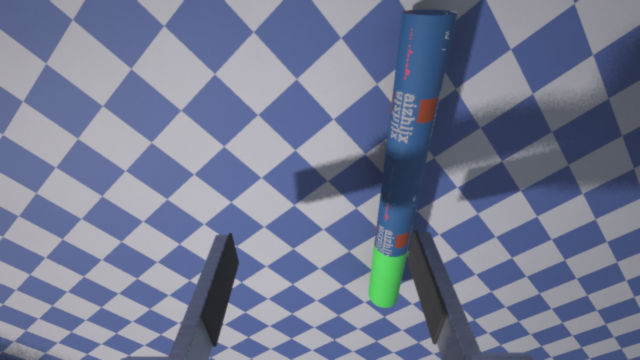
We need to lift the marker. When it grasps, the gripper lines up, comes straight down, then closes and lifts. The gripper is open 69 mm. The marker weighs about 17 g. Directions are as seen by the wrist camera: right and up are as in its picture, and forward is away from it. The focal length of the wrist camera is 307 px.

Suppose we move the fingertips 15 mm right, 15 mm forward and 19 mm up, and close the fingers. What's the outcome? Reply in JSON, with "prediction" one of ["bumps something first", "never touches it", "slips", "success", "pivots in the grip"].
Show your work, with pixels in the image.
Open fingertips: (279, 198) and (435, 196)
Their height above the table: 6 mm
Way in: clear.
The fingers overlap it by 10 mm from their tips.
Width at the pads: 15 mm
Once gripped, the pads press on it head-on.
Weight: about 17 g
Center of mass: (399, 196), 2 mm horizontally from the middle of where it's gripped
The pads can hold that.
Answer: {"prediction": "success"}
